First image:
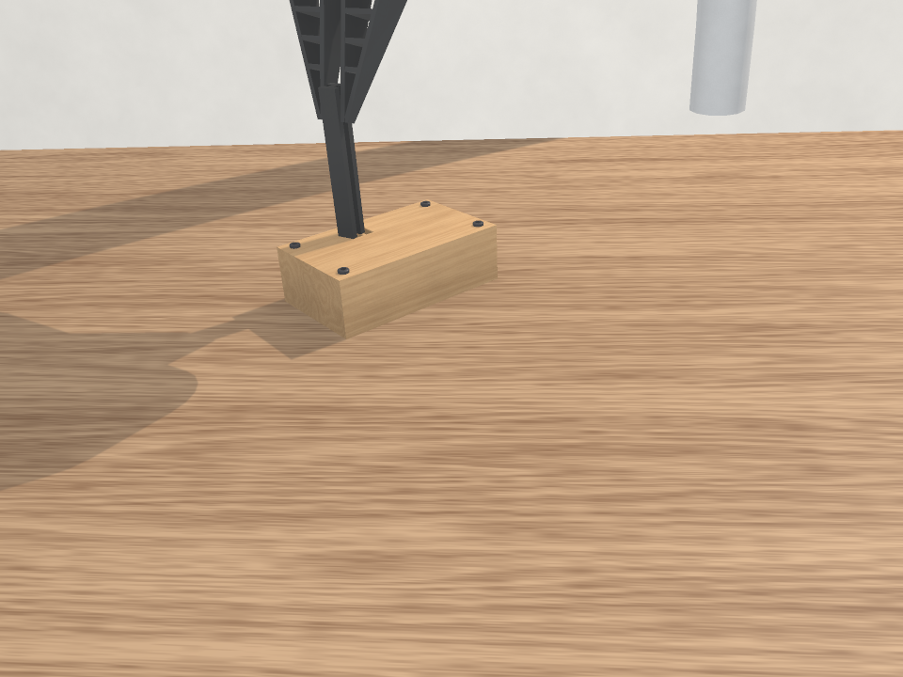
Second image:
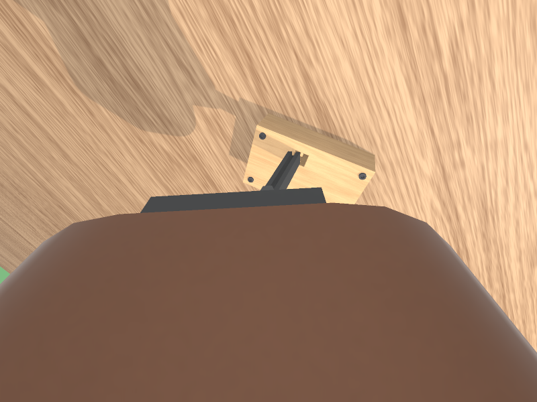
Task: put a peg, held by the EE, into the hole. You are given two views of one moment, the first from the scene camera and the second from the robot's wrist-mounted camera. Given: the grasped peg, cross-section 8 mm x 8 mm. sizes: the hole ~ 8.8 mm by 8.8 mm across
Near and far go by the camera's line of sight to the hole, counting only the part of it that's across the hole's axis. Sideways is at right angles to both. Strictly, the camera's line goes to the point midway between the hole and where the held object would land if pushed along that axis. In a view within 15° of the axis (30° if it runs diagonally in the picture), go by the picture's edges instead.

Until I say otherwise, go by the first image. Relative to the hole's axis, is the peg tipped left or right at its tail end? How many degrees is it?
left, 1°

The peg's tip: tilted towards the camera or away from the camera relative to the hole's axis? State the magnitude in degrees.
away, 1°

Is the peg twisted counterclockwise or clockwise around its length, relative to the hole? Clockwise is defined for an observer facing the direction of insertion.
counterclockwise

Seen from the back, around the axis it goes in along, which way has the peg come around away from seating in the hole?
Counterclockwise

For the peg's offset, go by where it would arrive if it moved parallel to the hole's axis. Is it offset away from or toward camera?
Toward

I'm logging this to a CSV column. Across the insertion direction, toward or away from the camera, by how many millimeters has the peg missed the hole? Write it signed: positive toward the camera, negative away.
2.3
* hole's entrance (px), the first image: (358, 232)
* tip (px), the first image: (351, 234)
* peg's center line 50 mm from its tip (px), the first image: (336, 115)
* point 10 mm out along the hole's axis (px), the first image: (356, 209)
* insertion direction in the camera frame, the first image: [0.05, 0.88, 0.48]
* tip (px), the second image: (294, 157)
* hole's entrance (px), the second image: (299, 158)
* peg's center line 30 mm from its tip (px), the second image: (280, 180)
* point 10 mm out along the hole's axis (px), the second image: (296, 165)
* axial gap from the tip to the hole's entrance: 0.3 mm
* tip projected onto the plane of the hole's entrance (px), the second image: (294, 157)
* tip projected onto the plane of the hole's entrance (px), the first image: (351, 234)
